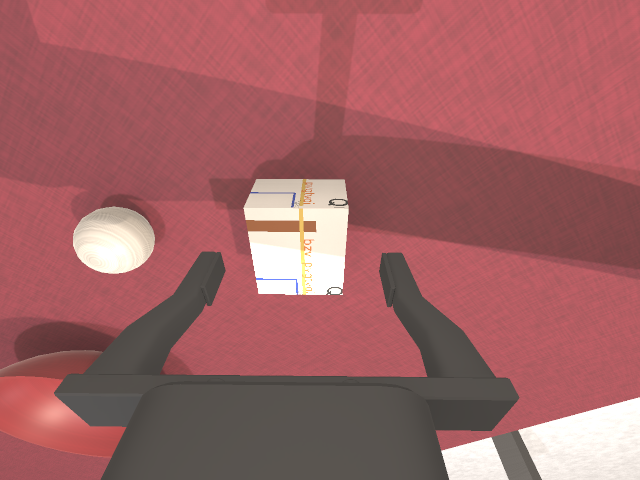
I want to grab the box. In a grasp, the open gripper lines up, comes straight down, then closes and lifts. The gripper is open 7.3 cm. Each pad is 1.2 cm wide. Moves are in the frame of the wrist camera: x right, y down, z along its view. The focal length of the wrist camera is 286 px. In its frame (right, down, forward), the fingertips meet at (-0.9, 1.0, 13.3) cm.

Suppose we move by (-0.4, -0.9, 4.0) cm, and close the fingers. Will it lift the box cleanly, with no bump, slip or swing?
Yes

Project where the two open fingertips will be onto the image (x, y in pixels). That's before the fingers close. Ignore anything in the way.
(239, 241) and (360, 241)

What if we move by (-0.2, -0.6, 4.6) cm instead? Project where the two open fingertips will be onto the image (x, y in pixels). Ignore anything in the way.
(245, 246) and (361, 246)

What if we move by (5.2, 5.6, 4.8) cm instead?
(331, 344) and (447, 345)
